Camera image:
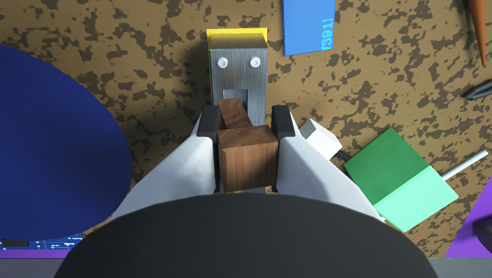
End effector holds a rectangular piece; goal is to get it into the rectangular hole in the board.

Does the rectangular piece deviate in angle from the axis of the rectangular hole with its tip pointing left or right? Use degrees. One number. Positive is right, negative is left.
-9.6
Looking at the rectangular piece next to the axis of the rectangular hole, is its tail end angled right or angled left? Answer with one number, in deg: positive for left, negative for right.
-9.6
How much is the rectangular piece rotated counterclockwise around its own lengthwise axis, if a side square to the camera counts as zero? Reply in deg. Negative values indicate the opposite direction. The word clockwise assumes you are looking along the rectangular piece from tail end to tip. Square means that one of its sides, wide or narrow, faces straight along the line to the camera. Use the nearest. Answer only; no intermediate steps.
-16.9
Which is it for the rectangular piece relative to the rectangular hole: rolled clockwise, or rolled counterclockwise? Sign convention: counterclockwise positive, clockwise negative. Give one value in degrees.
0.0
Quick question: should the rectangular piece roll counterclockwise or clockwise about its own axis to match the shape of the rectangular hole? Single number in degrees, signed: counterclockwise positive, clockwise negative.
0.0
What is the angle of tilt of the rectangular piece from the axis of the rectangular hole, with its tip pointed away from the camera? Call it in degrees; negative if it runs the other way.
1.7
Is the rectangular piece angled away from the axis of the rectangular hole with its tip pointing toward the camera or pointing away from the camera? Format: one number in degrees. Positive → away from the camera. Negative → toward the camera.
1.7
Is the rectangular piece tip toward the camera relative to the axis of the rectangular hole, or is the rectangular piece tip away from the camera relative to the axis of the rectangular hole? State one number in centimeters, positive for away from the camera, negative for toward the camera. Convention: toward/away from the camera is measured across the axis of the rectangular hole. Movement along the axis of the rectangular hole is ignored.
-0.2
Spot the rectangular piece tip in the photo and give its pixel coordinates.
[228, 112]
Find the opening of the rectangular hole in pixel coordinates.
[235, 103]
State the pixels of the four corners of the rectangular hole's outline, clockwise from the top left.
[223, 89], [247, 89], [247, 116], [224, 117]
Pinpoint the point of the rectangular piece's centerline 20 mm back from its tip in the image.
[237, 135]
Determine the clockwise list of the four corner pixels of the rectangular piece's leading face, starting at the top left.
[217, 99], [239, 97], [239, 123], [218, 125]
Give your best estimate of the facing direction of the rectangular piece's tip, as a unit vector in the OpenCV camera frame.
[-0.22, -0.52, 0.83]
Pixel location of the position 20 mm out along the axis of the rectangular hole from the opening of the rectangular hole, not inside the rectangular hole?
[237, 126]
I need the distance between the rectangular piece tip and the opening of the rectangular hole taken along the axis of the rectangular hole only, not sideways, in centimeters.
1.1
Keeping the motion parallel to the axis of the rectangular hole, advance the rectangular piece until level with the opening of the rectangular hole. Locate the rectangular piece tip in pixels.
[228, 100]
